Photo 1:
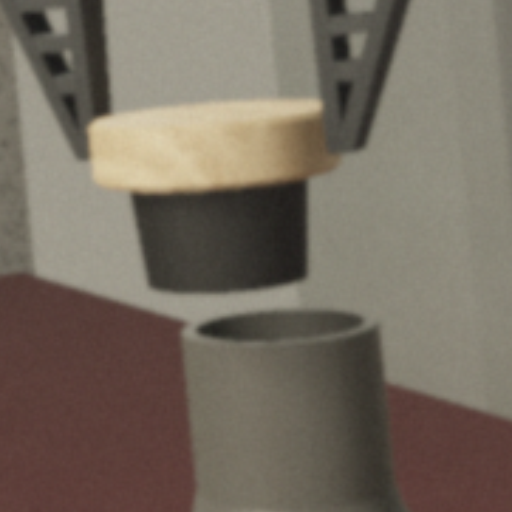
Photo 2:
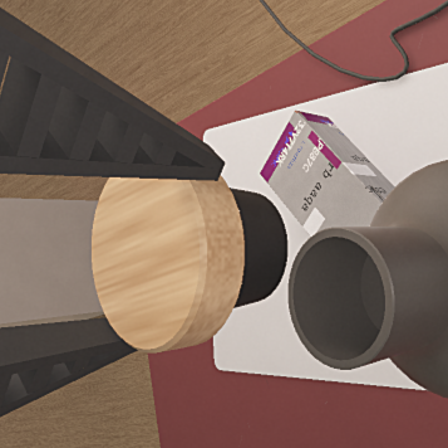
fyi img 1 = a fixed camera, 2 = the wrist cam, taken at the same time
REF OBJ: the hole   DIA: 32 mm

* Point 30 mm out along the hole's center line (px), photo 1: [263, 167]
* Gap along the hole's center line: 13 mm
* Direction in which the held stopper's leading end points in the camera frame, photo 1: [0.09, 1.00, -0.03]
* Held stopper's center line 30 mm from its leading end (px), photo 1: [211, 114]
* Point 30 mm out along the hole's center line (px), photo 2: [244, 312]
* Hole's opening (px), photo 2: [336, 298]
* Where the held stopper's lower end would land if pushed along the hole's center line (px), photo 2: [285, 245]
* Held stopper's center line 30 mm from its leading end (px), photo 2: [141, 251]
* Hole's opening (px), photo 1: [279, 325]
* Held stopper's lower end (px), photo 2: [249, 247]

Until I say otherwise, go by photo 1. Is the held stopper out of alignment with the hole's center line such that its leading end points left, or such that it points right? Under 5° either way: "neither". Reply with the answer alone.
neither

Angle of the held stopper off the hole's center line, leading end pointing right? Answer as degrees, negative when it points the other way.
0
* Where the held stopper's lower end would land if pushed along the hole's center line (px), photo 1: [234, 350]

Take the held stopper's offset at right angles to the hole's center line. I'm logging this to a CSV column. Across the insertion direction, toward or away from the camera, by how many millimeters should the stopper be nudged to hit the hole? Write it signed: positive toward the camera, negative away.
-21
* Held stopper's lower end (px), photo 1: [227, 279]

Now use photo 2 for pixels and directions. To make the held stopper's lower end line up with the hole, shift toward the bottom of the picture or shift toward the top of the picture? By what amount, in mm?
Down, 15 mm

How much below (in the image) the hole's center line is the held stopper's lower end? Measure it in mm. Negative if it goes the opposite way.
-15
